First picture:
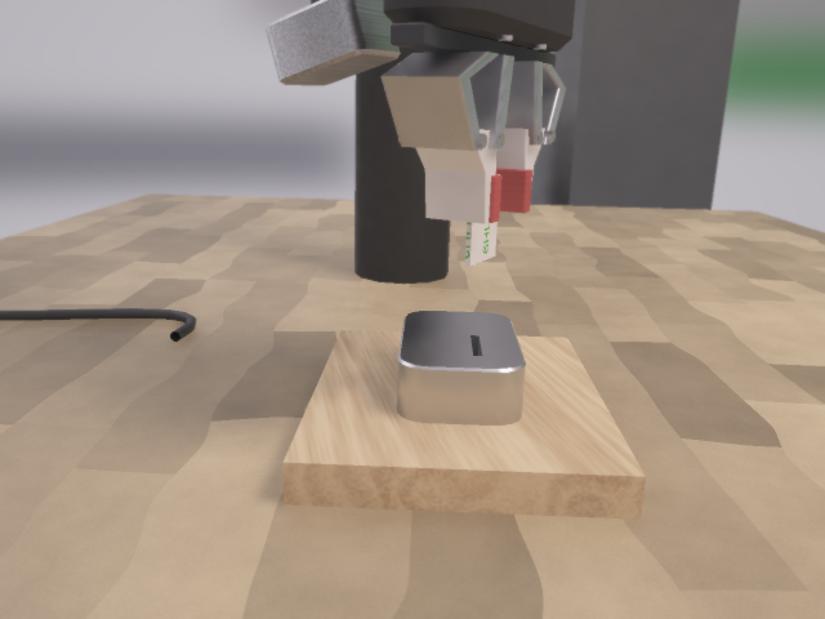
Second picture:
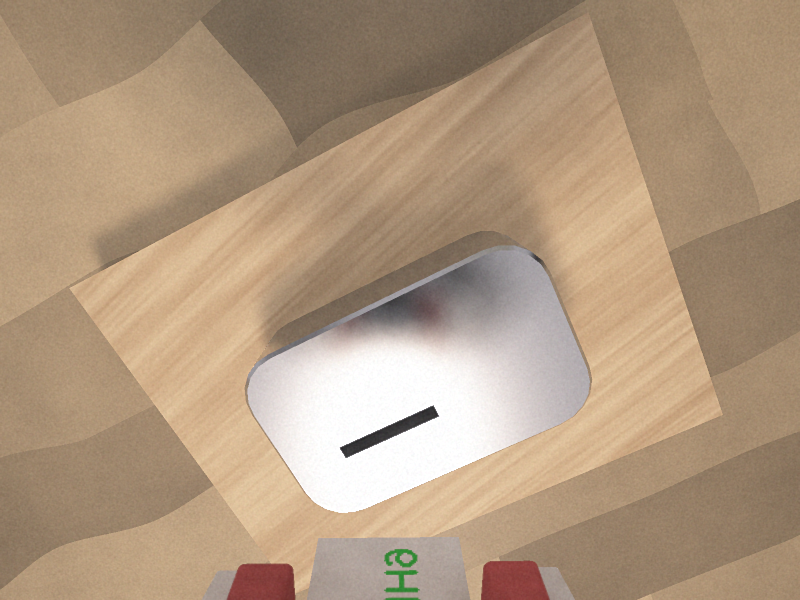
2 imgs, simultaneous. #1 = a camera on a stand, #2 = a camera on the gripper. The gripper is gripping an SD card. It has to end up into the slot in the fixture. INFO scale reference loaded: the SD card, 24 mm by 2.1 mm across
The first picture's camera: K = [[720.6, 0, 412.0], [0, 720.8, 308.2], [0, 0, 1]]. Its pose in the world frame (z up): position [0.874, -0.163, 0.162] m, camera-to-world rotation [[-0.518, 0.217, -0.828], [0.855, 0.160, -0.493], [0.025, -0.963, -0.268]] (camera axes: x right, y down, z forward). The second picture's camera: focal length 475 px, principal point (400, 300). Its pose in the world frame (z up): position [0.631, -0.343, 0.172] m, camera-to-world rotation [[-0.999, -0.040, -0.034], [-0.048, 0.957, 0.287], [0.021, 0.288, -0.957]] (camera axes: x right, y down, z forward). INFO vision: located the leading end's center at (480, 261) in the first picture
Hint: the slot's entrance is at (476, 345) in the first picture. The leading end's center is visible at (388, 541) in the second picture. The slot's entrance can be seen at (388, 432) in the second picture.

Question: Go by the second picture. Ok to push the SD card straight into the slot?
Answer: Not yet. Turn the SD card 27° anticlockwise, as seen from its back end. Then push it straight in.
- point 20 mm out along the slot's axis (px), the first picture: (478, 296)
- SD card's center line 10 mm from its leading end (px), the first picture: (482, 235)
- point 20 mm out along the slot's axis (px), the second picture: (388, 487)
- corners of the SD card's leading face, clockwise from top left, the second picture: (318, 537), (458, 535), (458, 545), (318, 547)
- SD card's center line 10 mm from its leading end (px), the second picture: (388, 592)
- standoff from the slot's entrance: 34 mm
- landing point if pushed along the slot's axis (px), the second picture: (389, 432)
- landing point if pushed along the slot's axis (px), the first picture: (476, 345)

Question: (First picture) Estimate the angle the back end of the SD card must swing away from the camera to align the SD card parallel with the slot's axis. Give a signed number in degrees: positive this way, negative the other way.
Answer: 0
